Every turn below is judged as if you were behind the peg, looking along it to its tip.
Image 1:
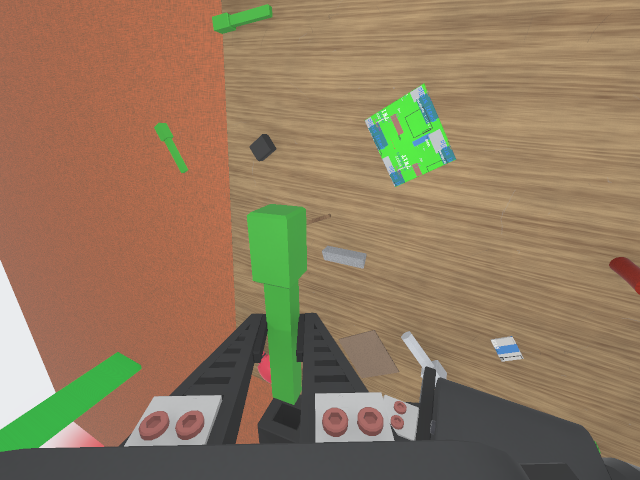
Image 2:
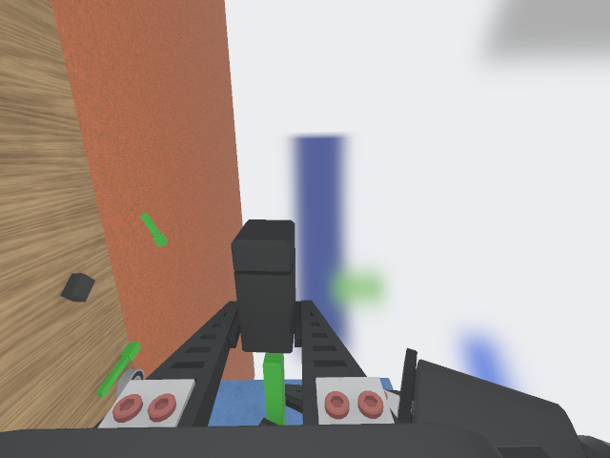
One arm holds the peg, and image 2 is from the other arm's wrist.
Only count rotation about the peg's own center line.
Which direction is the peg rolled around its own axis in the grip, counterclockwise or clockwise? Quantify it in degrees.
23° clockwise
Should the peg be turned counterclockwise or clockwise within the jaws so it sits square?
Counterclockwise
